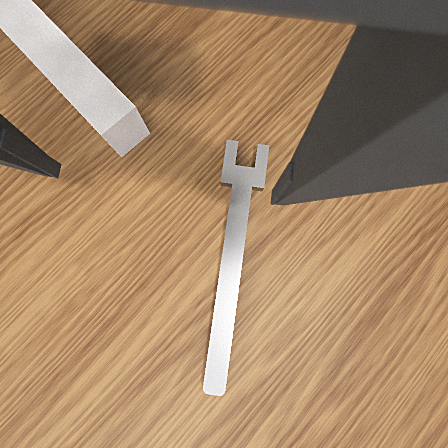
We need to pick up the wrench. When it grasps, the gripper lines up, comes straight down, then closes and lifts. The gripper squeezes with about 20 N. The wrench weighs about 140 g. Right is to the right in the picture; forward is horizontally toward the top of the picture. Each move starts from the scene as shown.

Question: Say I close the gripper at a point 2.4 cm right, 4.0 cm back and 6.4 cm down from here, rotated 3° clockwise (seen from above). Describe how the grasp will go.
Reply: The fingers miss it, and close on air.

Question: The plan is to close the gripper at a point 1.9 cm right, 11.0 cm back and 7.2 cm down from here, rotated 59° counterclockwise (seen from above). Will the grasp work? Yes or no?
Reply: No

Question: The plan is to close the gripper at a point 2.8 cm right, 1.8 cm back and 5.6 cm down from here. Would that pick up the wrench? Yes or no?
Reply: No
